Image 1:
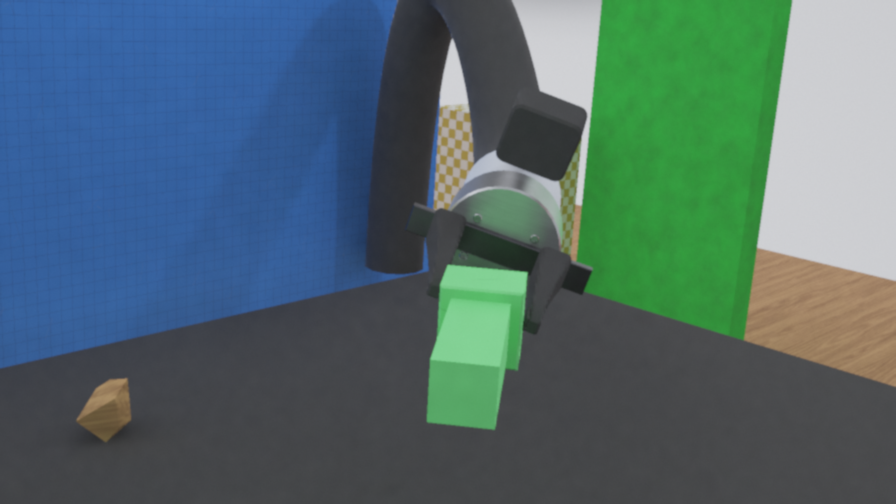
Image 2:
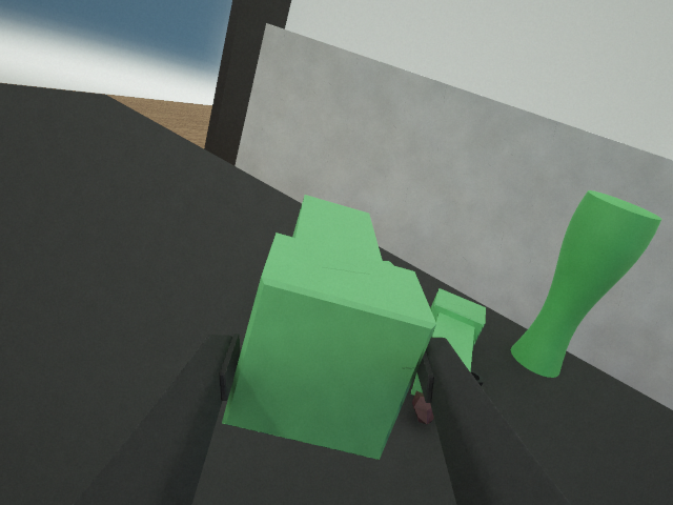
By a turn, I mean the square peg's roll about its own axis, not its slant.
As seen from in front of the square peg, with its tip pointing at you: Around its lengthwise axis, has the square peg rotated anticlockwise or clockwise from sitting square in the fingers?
Anticlockwise
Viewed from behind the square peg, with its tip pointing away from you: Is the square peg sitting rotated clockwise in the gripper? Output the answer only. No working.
Yes
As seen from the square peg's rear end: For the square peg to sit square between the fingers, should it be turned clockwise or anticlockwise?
Anticlockwise
